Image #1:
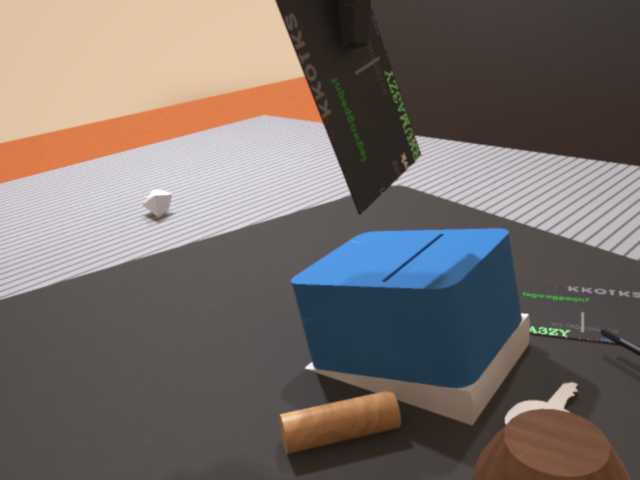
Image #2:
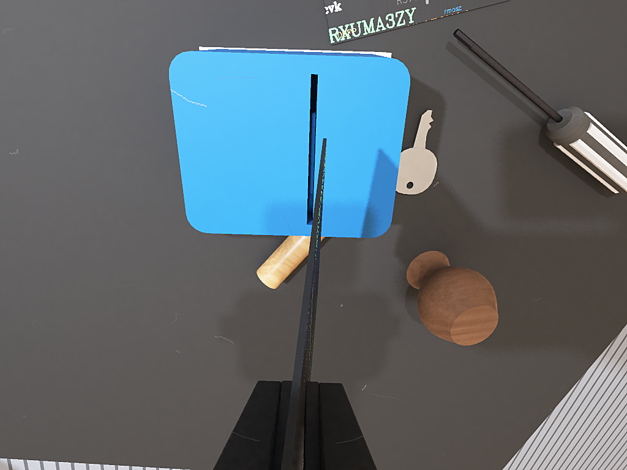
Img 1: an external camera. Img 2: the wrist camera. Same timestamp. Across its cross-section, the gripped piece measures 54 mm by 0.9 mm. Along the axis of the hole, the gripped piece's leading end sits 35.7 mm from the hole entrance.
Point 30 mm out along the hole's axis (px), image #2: (311, 183)
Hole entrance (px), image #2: (311, 156)
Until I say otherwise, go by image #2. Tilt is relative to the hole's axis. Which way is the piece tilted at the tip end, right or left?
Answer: Right
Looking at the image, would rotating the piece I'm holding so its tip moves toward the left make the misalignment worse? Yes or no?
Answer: No
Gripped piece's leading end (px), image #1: (392, 183)
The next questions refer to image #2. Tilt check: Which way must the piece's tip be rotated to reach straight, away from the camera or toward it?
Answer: The tip must be rotated 9° away from the camera.
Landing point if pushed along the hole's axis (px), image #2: (318, 184)
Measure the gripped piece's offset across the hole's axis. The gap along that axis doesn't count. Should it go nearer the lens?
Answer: Yes
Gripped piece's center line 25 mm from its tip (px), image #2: (314, 286)
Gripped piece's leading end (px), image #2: (320, 226)
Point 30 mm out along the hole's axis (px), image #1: (401, 189)
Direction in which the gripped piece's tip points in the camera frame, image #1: [0.36, 0.87, 0.35]
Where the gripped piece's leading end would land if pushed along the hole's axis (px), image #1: (409, 265)
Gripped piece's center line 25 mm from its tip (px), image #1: (371, 125)
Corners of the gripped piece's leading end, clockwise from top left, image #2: (322, 143), (326, 143), (317, 289), (315, 289)
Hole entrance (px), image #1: (415, 256)
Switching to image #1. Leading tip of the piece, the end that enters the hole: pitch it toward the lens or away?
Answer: Toward the lens
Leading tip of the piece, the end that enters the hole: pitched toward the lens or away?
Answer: Away
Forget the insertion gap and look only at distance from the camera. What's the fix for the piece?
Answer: Move it away from the camera.
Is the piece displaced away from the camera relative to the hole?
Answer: No
